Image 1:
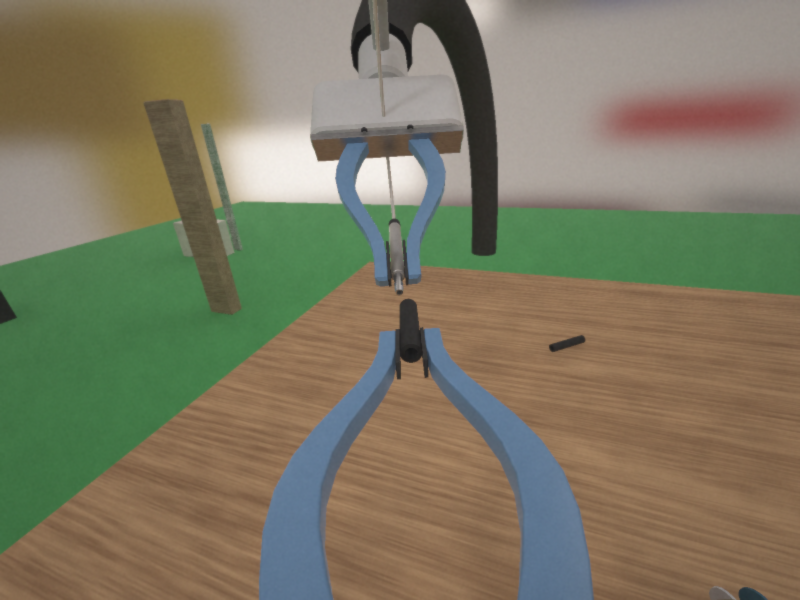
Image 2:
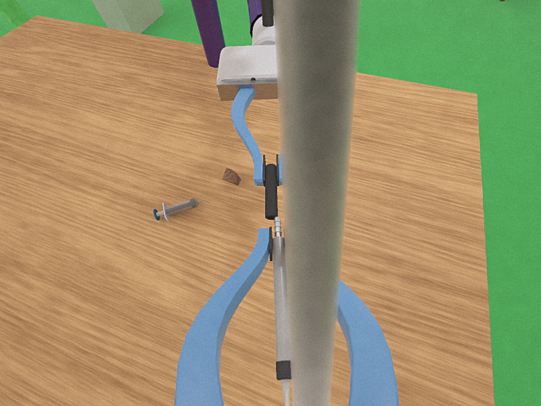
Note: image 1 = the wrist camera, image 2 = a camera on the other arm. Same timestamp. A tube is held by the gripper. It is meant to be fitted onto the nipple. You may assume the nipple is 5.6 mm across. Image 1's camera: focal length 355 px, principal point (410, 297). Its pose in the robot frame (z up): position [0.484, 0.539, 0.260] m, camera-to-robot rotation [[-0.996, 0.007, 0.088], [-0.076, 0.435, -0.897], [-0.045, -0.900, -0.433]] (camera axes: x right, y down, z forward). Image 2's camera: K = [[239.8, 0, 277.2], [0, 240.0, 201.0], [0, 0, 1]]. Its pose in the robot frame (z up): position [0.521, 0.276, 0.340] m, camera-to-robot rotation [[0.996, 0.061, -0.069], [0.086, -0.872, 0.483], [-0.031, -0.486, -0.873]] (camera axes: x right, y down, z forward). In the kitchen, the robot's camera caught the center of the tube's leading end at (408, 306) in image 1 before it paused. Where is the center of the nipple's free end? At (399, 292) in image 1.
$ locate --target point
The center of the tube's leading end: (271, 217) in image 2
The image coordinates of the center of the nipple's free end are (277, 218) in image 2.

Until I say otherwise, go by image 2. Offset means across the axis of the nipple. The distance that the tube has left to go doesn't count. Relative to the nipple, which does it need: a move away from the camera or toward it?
toward
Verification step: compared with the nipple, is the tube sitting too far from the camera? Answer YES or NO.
YES
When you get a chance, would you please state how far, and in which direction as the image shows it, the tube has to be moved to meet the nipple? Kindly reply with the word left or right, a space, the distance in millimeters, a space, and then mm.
right 4.5 mm
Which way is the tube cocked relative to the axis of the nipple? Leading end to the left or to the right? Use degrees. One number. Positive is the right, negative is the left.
-1
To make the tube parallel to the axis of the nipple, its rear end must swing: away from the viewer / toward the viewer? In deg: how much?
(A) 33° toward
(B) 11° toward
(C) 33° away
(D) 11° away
D
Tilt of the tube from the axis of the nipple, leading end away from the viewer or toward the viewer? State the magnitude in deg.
Away, 11°
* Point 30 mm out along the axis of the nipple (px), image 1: (401, 325)
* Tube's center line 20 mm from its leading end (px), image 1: (409, 322)
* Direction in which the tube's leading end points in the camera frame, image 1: [-0.03, -0.41, 0.91]
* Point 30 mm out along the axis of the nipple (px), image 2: (275, 189)
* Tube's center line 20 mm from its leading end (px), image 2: (271, 195)
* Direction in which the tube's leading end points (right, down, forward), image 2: [0.03, 0.88, -0.47]
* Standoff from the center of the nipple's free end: 5.6 mm
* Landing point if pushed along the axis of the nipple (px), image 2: (271, 223)
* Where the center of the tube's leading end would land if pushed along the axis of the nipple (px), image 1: (407, 300)
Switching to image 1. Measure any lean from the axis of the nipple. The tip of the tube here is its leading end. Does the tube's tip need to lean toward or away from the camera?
It needs to lean toward the camera.
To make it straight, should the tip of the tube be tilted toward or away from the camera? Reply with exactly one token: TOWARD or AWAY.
TOWARD
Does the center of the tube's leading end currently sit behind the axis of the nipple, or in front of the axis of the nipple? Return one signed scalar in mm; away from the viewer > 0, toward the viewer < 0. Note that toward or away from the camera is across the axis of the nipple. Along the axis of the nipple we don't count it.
6.6
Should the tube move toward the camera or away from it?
toward
